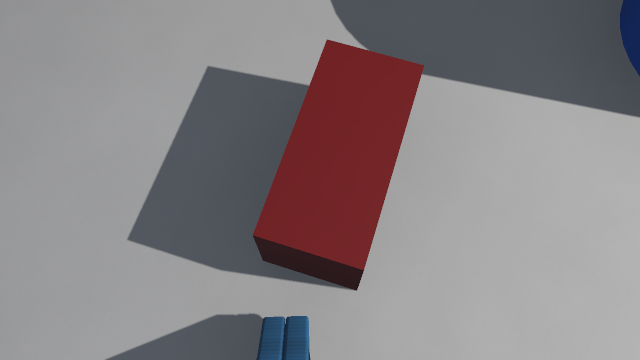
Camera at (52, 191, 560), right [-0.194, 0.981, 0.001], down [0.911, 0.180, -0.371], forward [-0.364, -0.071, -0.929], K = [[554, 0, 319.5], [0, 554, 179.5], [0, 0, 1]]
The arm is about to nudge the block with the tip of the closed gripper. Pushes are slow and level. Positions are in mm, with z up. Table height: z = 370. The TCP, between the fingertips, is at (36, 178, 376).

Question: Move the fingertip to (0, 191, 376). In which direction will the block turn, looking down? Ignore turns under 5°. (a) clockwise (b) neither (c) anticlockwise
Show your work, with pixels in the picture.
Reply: The push goes from (286, 339) to (348, 240).
In the picture, it goes mostly up.
The center of mass is at (341, 165). Projected to the push's height, it's at (340, 175).
The push's line passes right of the center of mass.
Pushing up, right of the center of mass, turns it counterclockwise.
Answer: c
